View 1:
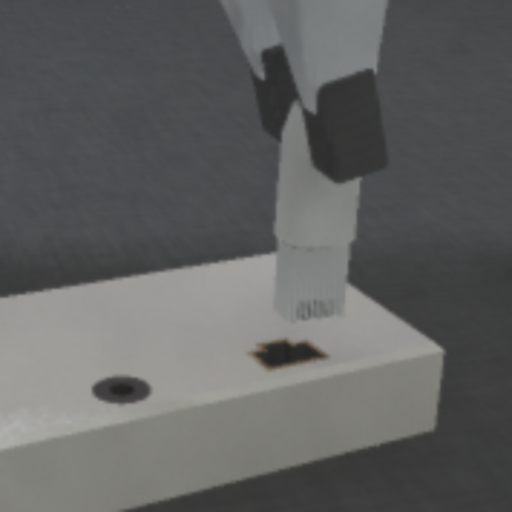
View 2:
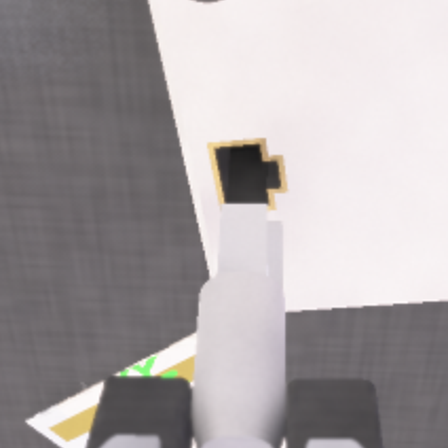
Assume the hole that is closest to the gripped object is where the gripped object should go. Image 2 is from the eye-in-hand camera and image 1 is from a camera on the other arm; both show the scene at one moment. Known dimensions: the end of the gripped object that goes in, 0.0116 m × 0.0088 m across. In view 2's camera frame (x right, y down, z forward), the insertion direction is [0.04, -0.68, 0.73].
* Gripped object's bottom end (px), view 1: (308,312)
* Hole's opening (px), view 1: (288,355)
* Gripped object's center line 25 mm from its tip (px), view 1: (318,186)
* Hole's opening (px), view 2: (242,177)
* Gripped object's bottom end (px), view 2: (245,232)
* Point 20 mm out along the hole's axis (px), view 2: (236,268)
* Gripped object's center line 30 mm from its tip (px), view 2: (239,394)
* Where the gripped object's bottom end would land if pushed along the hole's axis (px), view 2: (247,197)
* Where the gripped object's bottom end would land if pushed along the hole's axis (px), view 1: (305,351)
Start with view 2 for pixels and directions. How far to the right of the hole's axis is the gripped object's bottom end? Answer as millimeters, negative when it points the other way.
0.9
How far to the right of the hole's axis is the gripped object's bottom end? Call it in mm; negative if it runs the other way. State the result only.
0.9
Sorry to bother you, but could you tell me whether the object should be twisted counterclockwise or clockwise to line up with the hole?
Counterclockwise
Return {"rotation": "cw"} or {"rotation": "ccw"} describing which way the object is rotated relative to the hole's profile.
{"rotation": "cw"}
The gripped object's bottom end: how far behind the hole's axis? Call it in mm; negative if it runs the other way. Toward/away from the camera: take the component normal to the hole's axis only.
3.8
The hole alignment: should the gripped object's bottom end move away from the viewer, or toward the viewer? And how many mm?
Toward, 3.8 mm
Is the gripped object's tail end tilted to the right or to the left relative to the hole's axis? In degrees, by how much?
Right, 1°
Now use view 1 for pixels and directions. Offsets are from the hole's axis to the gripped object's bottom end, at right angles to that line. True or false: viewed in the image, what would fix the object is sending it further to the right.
False
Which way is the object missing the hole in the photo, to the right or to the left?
It's missing it to the right.
